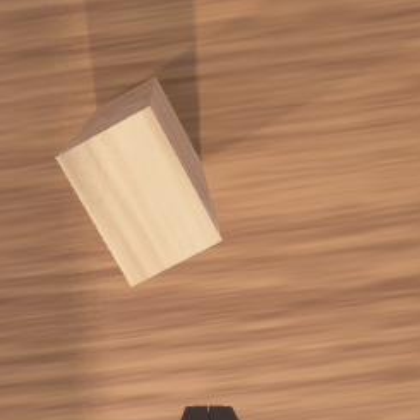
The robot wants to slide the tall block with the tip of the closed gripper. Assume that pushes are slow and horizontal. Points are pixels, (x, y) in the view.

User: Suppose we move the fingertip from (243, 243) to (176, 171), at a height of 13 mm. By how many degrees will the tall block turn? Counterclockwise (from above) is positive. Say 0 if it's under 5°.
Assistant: 0
